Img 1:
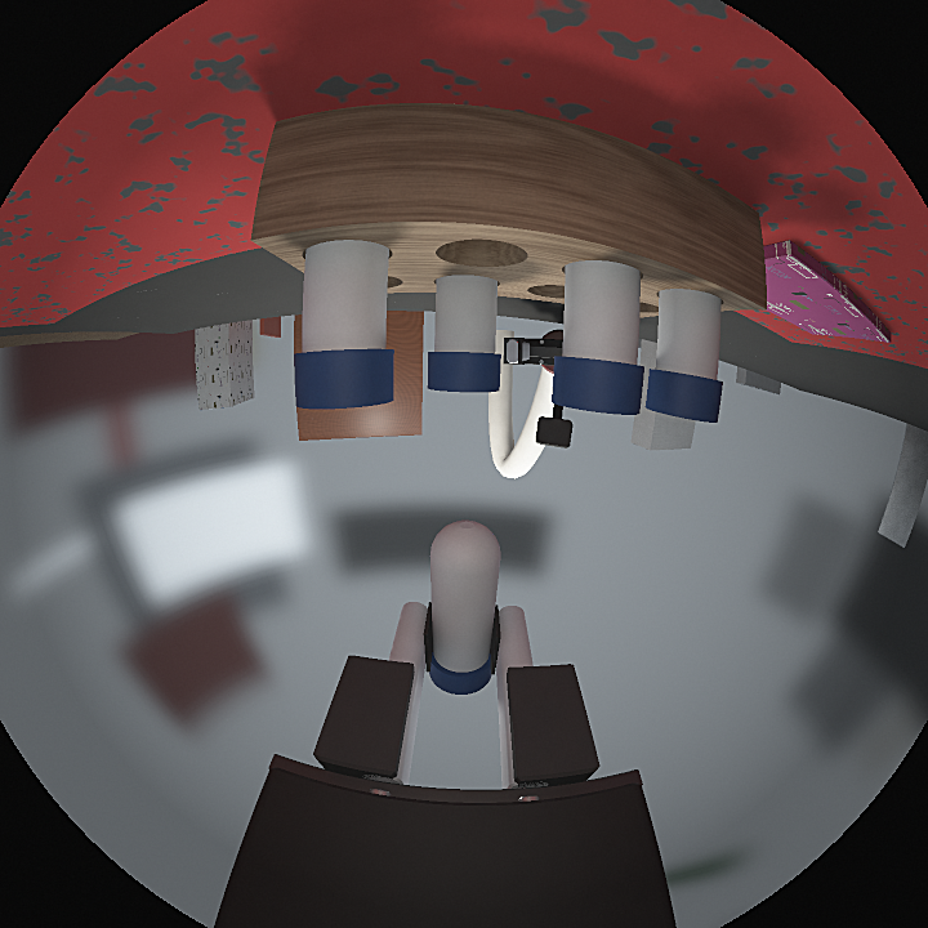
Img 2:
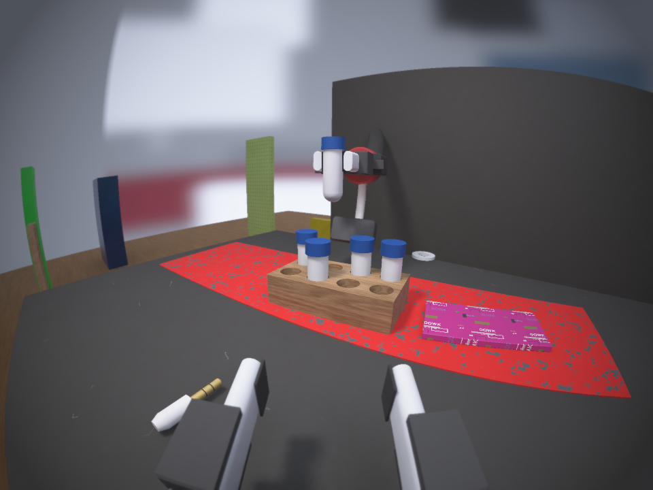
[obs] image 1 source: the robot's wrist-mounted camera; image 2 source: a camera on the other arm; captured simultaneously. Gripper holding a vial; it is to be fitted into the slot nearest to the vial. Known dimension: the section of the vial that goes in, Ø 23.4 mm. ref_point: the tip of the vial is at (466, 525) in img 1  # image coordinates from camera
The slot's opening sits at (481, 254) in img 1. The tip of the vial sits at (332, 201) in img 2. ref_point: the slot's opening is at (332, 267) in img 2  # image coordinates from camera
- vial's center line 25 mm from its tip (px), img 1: (464, 586)
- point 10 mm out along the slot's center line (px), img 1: (480, 287)
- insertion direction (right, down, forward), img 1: [0.03, -0.95, -0.31]
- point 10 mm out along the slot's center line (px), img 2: (332, 259)
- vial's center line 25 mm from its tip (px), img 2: (332, 180)
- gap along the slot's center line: 80.9 mm
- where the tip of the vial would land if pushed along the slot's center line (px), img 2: (331, 267)
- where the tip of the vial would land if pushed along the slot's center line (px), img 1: (476, 253)
